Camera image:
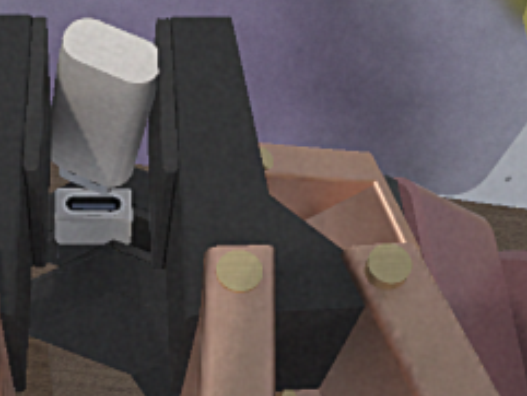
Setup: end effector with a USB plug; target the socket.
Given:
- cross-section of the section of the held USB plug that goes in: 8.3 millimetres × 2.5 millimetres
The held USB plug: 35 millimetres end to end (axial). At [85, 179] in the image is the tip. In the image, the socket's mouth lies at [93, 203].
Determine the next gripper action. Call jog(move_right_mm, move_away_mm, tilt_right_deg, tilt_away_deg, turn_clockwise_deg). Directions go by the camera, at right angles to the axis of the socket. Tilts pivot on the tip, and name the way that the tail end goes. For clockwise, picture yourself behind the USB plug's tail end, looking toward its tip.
jog(1.3, 0.8, -5, 5, -23)
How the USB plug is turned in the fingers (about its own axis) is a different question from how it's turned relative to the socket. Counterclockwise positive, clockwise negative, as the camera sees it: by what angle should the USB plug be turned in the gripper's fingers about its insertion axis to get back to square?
23°
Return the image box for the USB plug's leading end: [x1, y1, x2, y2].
[58, 164, 111, 195]
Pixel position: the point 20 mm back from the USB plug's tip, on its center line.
[99, 114]
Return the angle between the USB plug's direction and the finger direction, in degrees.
84
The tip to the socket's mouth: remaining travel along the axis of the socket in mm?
8.7 mm
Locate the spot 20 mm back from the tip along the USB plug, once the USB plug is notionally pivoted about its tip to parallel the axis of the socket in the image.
[84, 102]
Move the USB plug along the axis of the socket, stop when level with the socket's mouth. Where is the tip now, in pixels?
[85, 208]
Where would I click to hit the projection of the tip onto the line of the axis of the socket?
[93, 175]
